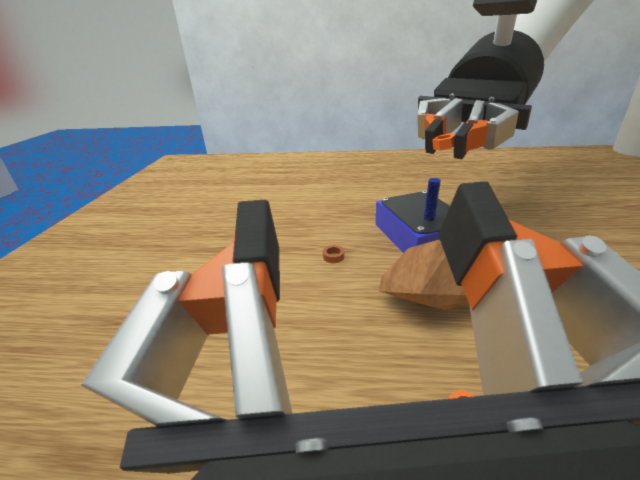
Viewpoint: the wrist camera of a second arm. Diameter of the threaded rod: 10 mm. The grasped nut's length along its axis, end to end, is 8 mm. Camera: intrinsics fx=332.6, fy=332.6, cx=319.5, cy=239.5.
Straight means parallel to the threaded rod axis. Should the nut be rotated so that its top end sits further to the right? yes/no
yes
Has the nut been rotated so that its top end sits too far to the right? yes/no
no
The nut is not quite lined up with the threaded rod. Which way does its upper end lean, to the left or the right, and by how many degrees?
To the left, 13°
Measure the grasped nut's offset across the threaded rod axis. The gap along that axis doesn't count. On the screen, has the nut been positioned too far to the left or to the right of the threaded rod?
It has been positioned too far to the right.
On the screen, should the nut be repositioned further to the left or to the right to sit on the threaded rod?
It should be repositioned further to the left.
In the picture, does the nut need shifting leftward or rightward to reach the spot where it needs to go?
It needs shifting leftward.
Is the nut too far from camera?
Yes
